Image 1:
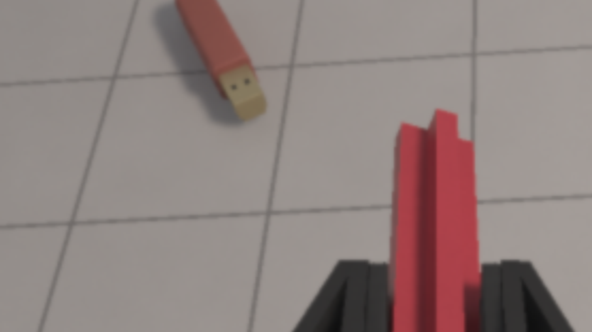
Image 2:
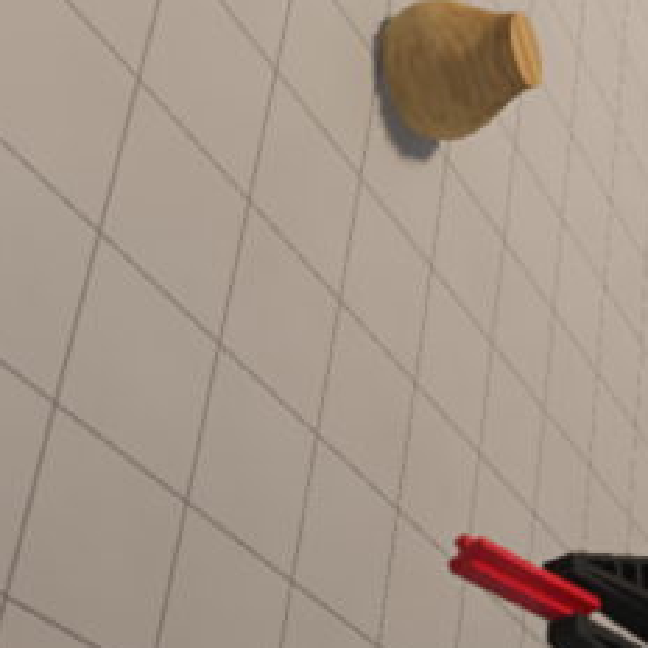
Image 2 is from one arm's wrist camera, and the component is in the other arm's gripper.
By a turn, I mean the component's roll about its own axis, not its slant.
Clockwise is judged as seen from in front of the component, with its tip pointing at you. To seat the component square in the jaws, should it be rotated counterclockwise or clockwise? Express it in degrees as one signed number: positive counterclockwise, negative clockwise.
-19
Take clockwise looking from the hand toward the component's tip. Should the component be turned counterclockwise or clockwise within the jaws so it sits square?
Counterclockwise
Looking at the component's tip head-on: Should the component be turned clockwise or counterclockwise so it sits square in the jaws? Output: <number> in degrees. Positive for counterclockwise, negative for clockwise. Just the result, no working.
-19
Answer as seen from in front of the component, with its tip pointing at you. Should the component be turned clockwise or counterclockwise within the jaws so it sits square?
Clockwise
